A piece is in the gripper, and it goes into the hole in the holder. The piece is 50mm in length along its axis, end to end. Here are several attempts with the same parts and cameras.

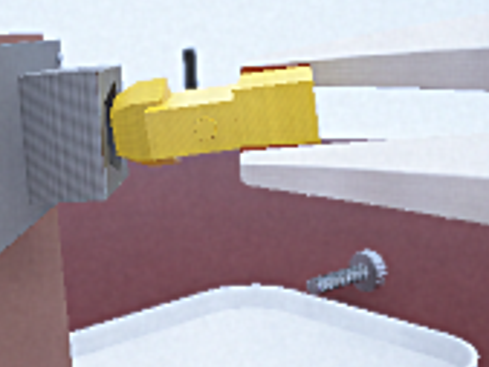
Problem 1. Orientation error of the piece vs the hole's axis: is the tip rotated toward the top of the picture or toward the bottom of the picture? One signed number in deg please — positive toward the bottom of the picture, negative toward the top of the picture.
5.6
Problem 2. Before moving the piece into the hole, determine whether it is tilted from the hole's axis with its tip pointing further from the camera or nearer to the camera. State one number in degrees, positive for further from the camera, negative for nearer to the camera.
2.7
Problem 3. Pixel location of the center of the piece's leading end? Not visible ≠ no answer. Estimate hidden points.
[119, 129]
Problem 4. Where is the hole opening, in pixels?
[114, 127]

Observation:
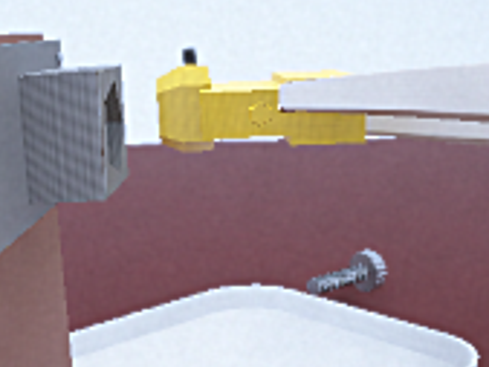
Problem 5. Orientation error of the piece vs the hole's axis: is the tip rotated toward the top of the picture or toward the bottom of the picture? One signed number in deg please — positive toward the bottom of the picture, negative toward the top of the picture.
0.9
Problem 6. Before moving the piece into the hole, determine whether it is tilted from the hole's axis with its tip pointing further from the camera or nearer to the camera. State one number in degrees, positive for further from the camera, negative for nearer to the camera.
-6.3
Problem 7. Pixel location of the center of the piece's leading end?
[158, 111]
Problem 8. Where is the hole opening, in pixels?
[114, 127]

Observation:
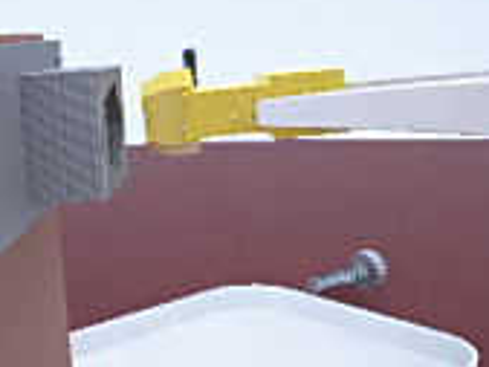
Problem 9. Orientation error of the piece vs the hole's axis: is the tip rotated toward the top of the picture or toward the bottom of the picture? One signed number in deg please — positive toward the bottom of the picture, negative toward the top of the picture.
4.4
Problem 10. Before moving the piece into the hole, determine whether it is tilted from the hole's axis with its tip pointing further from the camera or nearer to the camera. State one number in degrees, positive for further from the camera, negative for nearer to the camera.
-7.3
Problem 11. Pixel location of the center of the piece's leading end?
[143, 117]
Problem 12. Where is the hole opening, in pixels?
[114, 127]

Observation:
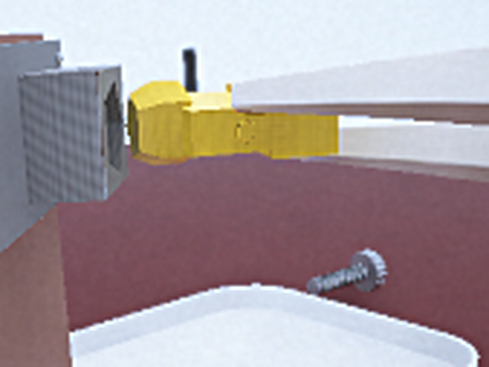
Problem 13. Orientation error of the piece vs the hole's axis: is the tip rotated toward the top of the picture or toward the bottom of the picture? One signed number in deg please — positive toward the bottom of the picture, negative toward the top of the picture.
2.1
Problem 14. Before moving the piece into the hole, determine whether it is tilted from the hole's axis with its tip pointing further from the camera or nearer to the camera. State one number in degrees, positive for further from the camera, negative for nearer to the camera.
-20.7
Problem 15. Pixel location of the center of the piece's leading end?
[132, 127]
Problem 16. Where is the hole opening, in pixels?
[114, 127]
